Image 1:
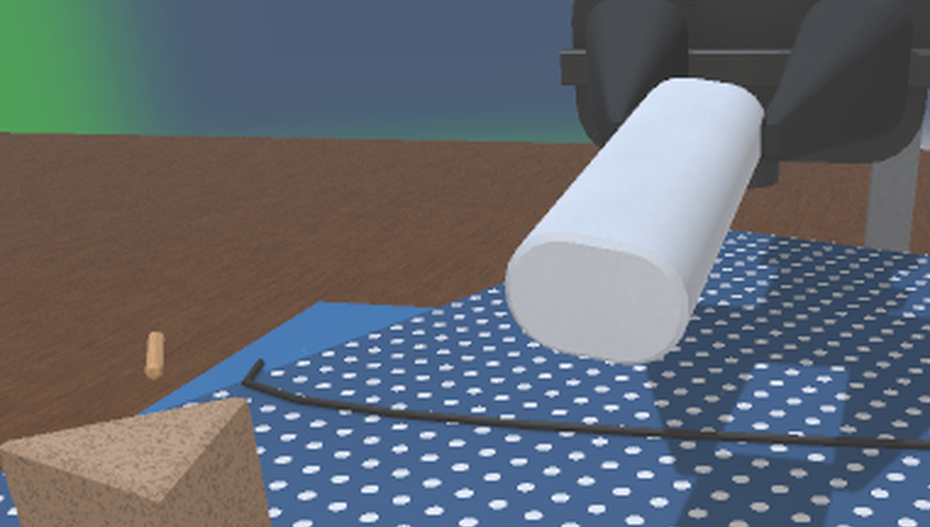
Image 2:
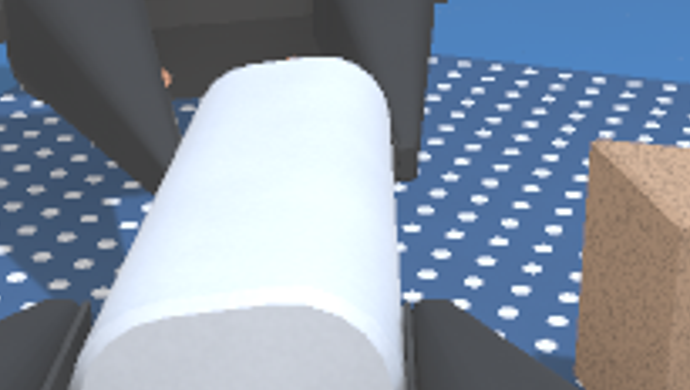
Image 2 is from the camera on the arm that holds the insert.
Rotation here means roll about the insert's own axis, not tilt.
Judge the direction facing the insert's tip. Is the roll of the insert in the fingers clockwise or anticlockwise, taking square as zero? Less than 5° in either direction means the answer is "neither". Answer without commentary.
clockwise

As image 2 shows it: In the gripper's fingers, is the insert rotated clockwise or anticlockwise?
anticlockwise

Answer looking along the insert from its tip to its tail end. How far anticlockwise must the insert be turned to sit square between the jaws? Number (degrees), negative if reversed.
7.6
